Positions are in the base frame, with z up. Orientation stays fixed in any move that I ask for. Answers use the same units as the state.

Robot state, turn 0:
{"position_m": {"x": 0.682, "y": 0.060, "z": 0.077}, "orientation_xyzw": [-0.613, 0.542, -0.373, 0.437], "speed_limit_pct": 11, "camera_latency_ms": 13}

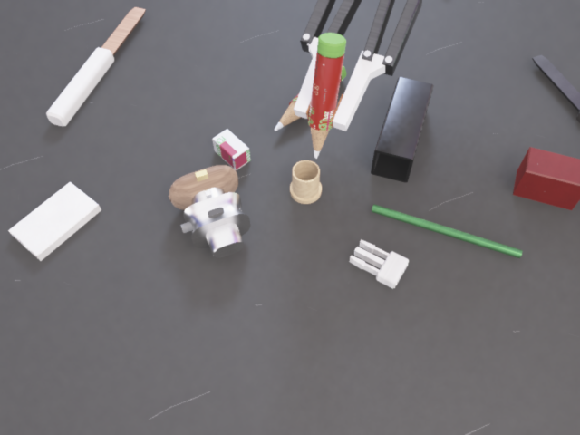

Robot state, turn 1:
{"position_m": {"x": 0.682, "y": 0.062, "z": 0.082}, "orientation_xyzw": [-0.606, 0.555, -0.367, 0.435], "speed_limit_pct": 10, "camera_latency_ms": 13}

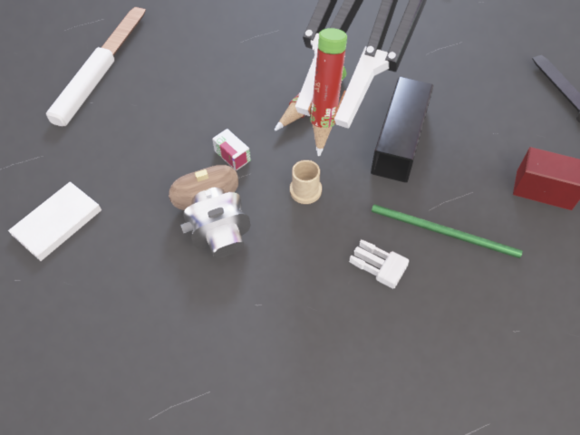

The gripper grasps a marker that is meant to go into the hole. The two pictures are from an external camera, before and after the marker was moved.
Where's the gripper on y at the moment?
0.062 m
